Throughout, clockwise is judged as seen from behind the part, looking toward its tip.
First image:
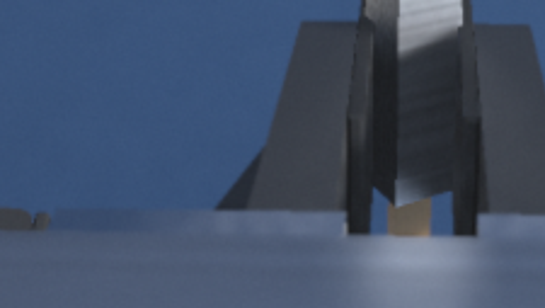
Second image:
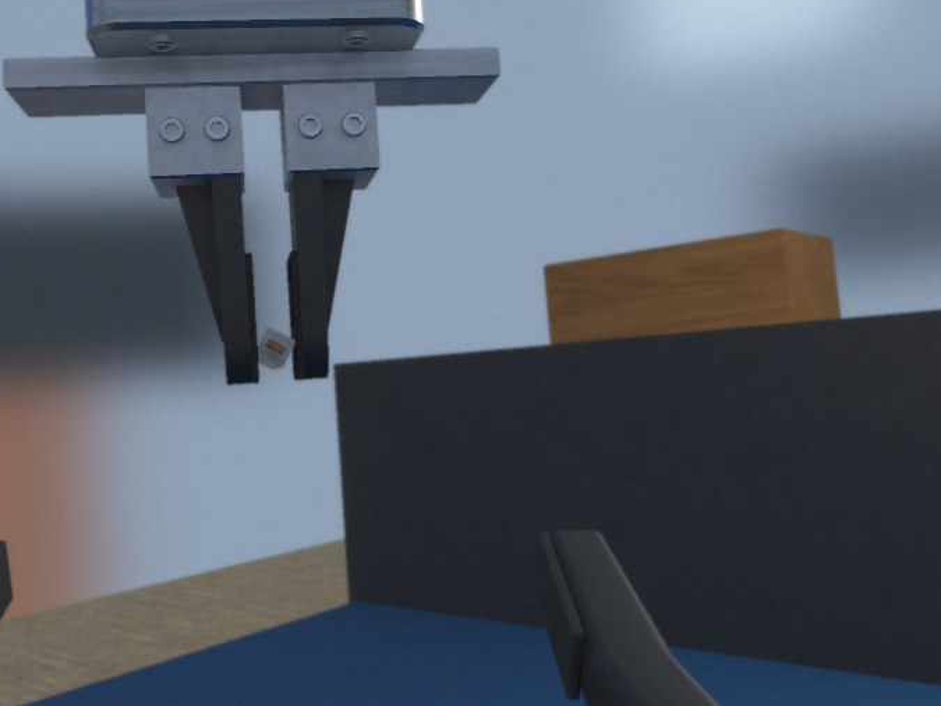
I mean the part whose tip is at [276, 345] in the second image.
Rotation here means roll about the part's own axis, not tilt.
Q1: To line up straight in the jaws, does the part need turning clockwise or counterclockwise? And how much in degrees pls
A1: clockwise, 31°
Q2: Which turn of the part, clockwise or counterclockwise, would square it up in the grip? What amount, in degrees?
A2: clockwise, 31°
